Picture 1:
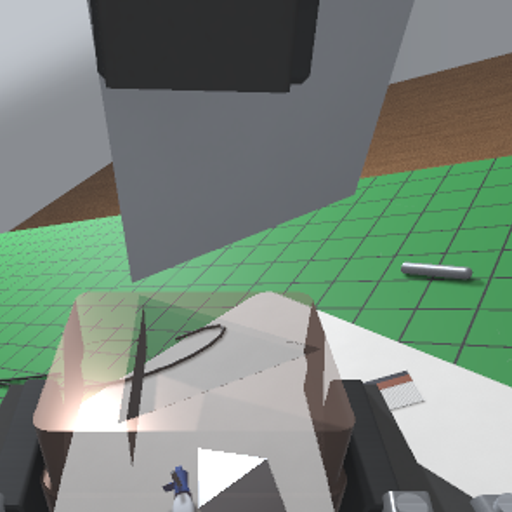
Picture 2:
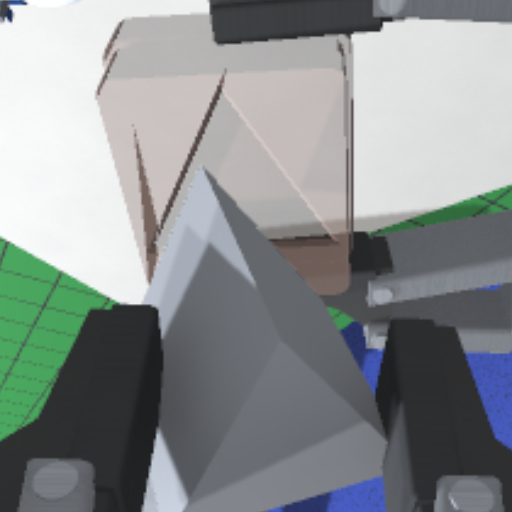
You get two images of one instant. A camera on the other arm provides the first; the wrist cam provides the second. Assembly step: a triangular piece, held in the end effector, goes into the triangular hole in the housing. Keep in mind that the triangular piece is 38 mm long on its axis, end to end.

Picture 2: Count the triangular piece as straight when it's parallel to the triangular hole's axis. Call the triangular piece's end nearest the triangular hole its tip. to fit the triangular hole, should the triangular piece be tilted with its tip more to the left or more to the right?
right

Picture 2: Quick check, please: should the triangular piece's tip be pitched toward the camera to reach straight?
Yes

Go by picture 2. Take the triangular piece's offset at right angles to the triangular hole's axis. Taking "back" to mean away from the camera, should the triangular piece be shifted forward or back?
back

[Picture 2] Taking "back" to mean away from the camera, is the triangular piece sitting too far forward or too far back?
too far forward

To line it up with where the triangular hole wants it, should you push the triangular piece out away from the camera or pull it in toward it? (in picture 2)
Push out

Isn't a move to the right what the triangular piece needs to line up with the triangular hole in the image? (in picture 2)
Yes
